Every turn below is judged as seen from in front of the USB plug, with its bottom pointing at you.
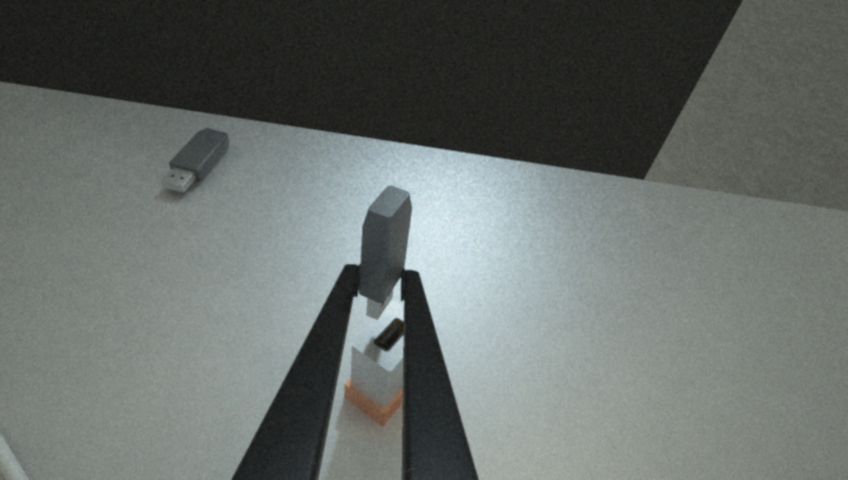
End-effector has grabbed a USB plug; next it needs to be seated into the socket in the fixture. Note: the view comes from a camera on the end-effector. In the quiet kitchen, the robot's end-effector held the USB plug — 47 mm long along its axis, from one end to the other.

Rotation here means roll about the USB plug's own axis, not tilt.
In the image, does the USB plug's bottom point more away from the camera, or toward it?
Away
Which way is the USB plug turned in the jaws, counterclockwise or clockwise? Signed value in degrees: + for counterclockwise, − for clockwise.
23
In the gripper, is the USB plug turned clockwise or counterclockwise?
Counterclockwise
